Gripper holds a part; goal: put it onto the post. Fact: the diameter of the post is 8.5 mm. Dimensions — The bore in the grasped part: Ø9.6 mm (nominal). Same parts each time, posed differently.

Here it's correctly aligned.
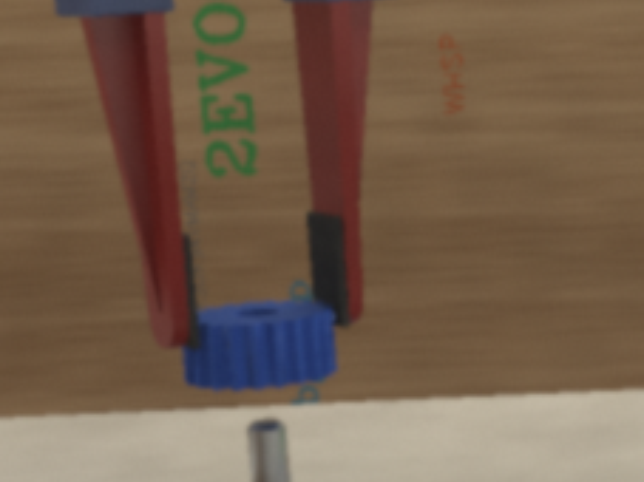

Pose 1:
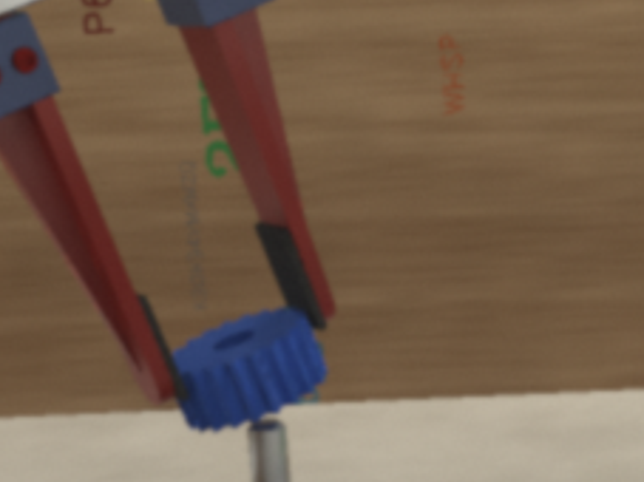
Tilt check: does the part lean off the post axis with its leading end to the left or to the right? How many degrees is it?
16.6 deg right

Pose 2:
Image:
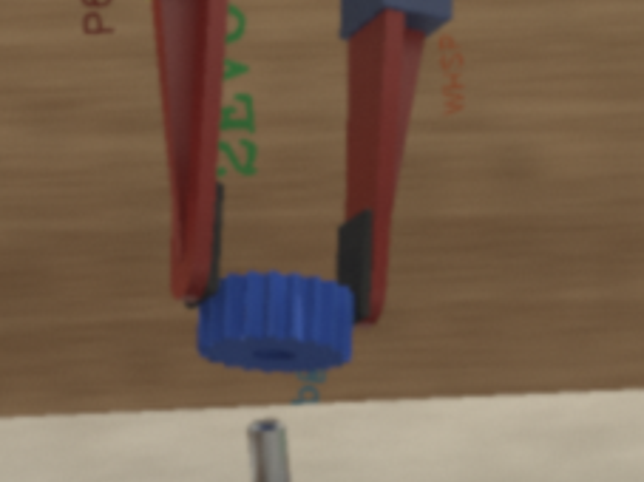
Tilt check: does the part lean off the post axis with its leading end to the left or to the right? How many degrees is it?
7.3 deg left

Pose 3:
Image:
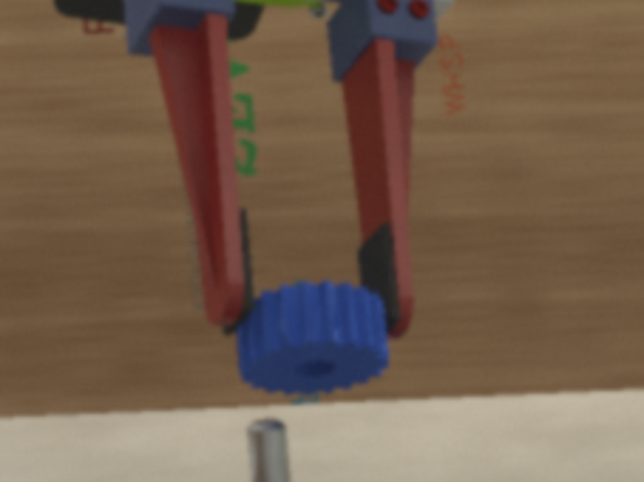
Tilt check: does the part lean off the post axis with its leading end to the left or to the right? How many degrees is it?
0.3 deg right

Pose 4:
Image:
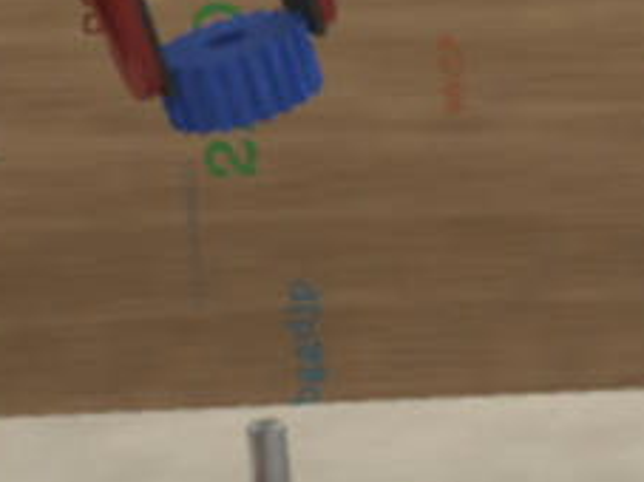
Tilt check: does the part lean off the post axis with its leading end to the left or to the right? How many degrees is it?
12.7 deg right

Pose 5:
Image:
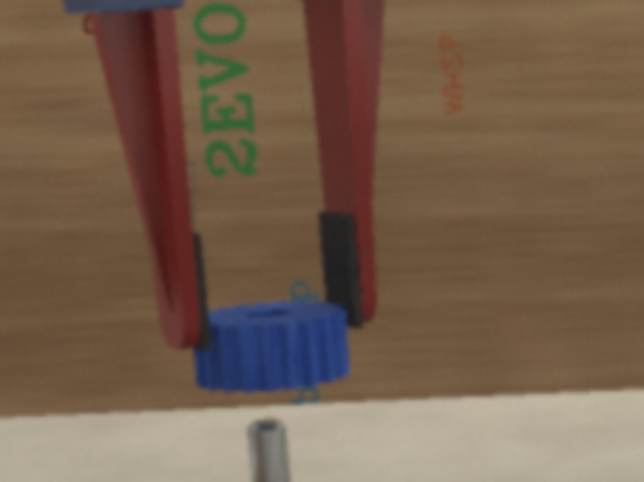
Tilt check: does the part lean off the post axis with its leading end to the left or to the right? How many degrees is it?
0.1 deg left

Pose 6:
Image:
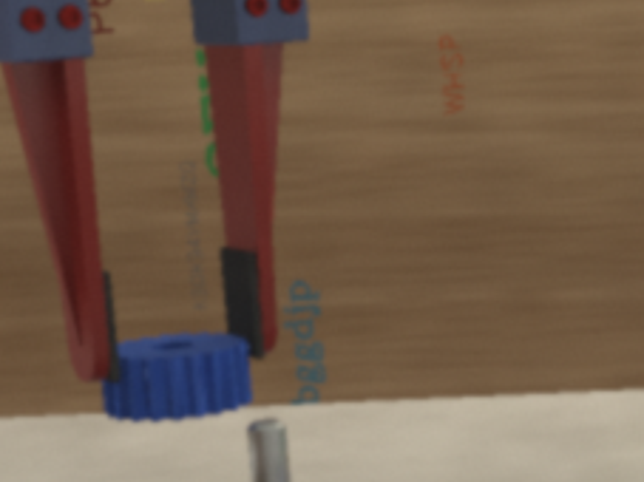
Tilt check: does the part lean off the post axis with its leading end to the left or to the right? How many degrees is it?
0.0 deg

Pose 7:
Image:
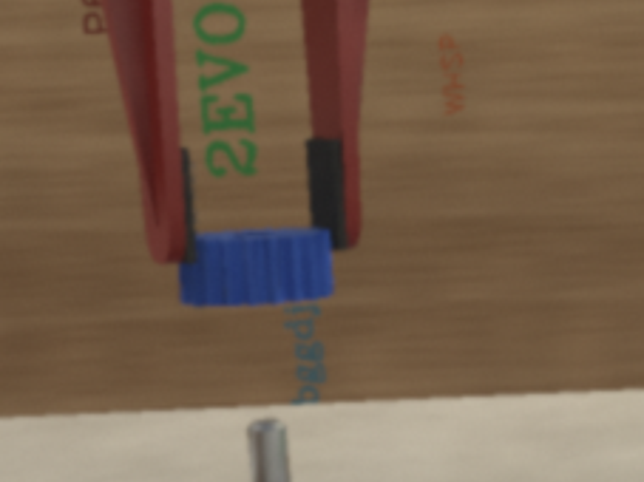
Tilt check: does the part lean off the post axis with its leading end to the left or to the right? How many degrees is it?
1.1 deg left
